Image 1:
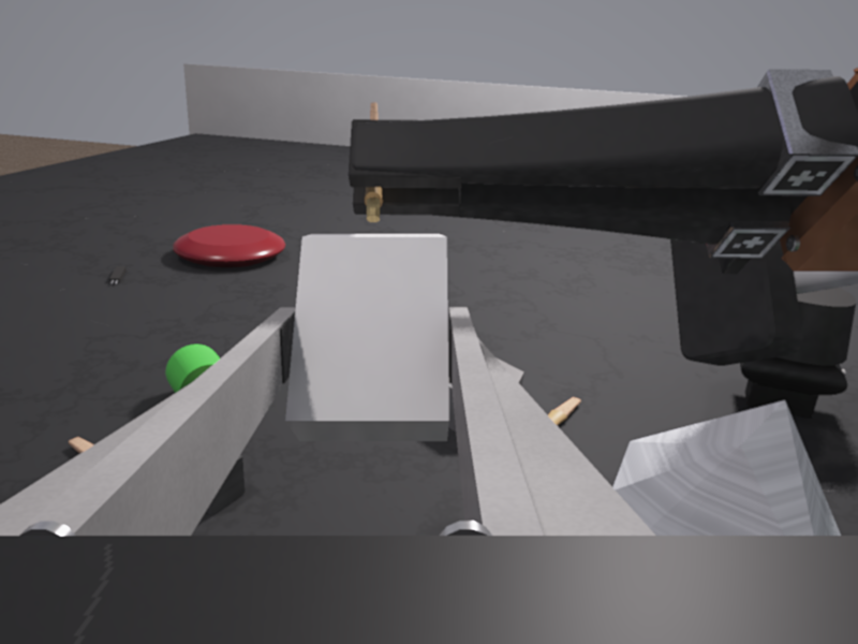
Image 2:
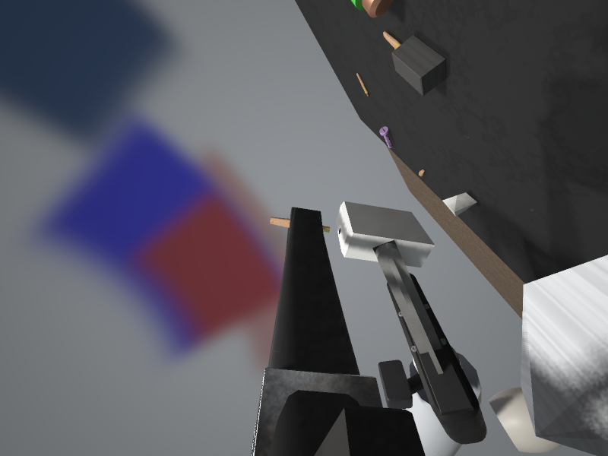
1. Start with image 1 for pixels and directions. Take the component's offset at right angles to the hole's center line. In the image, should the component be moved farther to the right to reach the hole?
Yes
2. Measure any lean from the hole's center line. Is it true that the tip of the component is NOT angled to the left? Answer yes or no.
yes
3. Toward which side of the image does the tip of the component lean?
Right
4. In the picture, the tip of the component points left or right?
right
